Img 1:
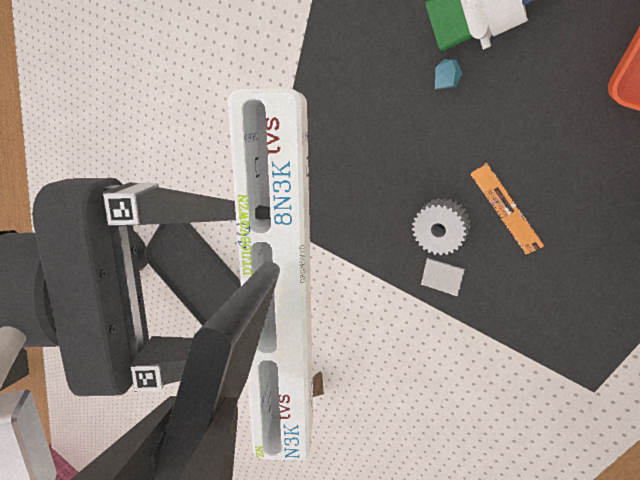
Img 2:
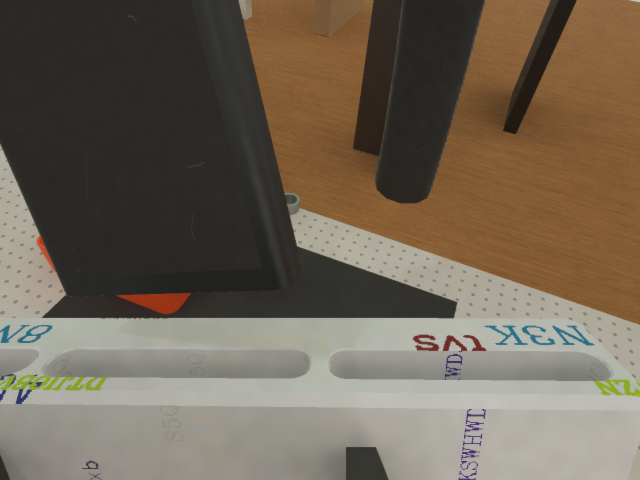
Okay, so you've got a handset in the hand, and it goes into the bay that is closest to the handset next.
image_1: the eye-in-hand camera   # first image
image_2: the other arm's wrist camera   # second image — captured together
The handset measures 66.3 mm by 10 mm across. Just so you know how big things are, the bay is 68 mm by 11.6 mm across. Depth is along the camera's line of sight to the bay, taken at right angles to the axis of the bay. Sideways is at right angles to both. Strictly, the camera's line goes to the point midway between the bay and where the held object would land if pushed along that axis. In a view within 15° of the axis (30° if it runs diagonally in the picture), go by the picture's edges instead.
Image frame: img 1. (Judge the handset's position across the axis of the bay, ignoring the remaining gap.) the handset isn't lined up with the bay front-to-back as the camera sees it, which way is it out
back, away from the camera
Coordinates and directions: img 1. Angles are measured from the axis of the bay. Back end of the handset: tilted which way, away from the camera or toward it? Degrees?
Toward the camera, 10°
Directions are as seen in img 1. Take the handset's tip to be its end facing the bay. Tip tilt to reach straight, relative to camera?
10° toward the camera.
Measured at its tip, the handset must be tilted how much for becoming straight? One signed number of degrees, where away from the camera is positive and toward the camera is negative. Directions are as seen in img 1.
-10°
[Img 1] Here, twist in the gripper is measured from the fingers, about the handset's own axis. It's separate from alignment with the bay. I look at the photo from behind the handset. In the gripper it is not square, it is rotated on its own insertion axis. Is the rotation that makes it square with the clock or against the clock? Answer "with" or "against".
against
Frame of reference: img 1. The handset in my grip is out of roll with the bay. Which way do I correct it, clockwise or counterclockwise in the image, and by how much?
Counterclockwise, by 17°.
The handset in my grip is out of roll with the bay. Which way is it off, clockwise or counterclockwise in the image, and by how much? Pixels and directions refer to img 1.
Clockwise, by 17°.
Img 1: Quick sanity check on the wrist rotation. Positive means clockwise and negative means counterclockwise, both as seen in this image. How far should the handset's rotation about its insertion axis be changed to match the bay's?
-17°
